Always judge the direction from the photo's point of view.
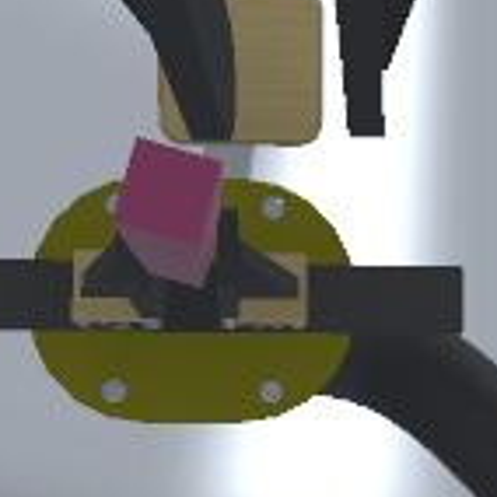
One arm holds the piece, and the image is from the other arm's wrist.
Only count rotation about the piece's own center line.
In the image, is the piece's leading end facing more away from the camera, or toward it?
Toward
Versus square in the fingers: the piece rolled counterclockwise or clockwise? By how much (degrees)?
Clockwise, 15°
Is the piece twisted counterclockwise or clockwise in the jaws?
Clockwise
